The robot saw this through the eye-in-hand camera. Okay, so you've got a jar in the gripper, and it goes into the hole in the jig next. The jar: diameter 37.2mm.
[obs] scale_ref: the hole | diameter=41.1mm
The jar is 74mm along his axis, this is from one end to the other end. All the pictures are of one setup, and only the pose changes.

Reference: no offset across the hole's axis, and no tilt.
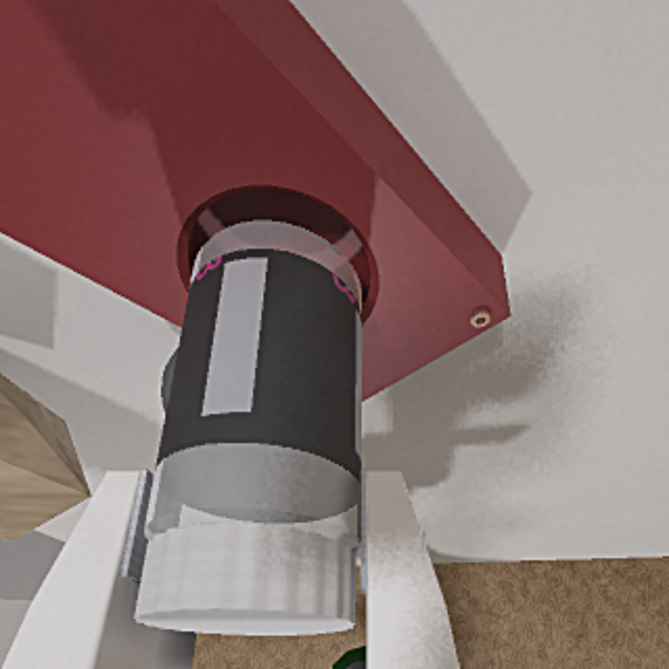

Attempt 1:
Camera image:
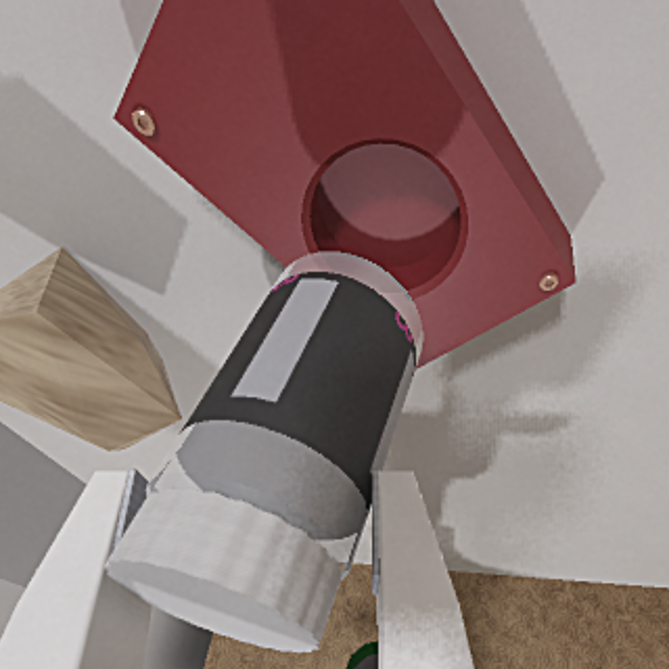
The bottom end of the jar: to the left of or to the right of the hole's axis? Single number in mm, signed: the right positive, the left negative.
-4.8
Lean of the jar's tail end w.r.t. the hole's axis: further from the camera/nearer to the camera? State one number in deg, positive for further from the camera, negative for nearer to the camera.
-4
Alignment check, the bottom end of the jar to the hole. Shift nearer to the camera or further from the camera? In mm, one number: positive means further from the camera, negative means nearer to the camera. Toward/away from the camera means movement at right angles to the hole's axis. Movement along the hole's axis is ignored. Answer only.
-1.1
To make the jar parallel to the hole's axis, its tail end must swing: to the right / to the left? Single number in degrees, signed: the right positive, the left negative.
10

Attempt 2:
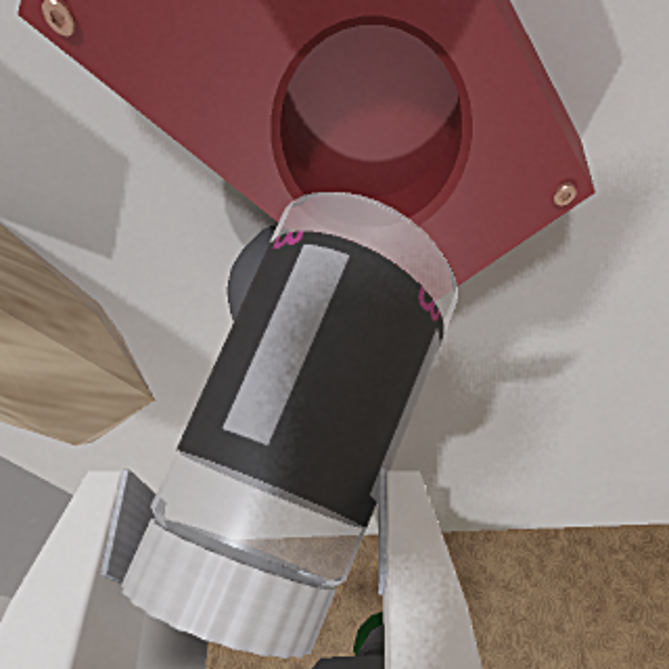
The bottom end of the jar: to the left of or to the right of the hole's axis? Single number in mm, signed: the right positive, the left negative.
0.0
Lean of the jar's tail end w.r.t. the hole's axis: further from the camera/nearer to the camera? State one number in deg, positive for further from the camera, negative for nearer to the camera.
15
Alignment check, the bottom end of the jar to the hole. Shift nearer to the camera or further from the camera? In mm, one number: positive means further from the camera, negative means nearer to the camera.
0.0
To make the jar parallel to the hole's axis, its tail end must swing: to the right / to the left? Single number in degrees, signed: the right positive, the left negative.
22

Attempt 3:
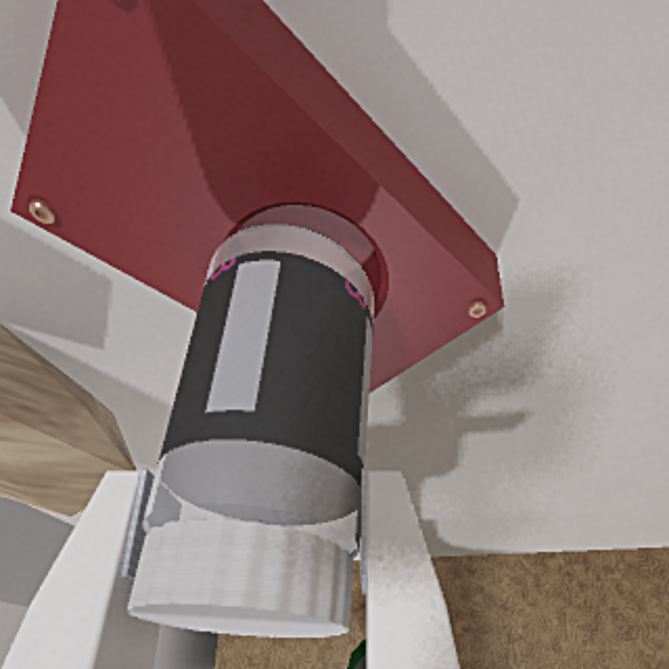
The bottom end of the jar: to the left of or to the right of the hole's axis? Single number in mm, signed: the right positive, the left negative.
-2.7
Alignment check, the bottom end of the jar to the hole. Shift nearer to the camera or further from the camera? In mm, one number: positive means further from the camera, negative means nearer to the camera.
12.4
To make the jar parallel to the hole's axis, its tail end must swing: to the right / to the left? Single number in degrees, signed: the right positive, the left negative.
3

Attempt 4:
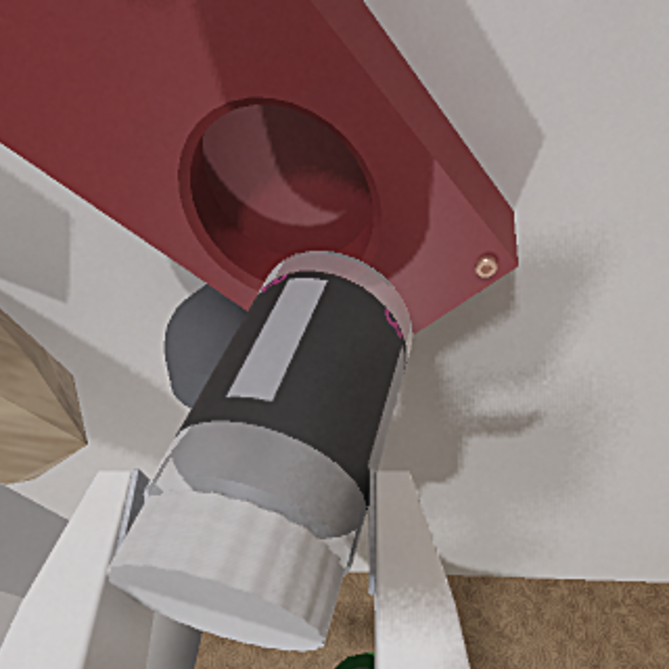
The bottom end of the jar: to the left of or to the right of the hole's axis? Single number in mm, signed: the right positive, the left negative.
16.7
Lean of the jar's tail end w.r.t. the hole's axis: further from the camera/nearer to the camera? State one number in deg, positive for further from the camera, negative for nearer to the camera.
-4
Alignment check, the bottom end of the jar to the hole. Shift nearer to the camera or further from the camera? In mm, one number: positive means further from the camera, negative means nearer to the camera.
-11.4
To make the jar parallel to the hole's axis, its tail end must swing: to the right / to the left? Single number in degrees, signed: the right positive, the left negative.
10
